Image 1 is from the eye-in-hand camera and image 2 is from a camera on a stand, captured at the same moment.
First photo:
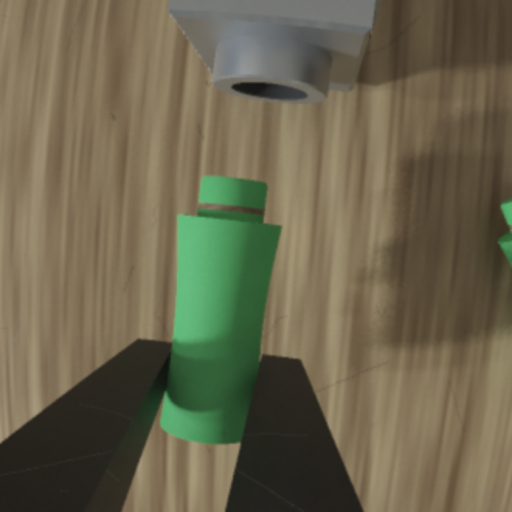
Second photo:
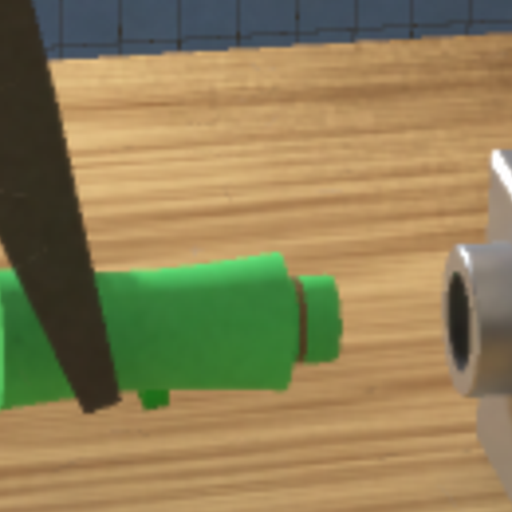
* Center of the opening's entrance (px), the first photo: (269, 91)
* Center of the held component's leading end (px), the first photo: (234, 179)
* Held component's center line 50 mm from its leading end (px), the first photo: (210, 415)
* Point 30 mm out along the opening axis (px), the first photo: (251, 236)
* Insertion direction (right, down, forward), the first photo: [0.12, -0.97, -0.19]
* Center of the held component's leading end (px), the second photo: (333, 318)
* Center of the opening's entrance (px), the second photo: (458, 321)
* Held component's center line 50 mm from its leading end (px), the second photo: (9, 339)
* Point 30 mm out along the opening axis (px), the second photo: (268, 334)
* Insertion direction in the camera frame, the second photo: [0.96, -0.03, 0.29]
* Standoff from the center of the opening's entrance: 18.9 mm
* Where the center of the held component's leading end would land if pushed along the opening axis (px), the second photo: (451, 310)
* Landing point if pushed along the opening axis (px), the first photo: (246, 89)

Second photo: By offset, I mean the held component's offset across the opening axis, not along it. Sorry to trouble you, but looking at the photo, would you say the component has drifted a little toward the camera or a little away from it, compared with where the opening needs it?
away

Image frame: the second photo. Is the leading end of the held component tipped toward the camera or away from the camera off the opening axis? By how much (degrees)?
0.0 degrees

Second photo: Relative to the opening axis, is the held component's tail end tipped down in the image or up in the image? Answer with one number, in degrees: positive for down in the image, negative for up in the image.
0.0

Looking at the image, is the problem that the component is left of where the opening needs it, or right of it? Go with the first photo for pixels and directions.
It's left of it.

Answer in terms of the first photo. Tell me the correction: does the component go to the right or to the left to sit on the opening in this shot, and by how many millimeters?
To the right, 4.6 millimeters
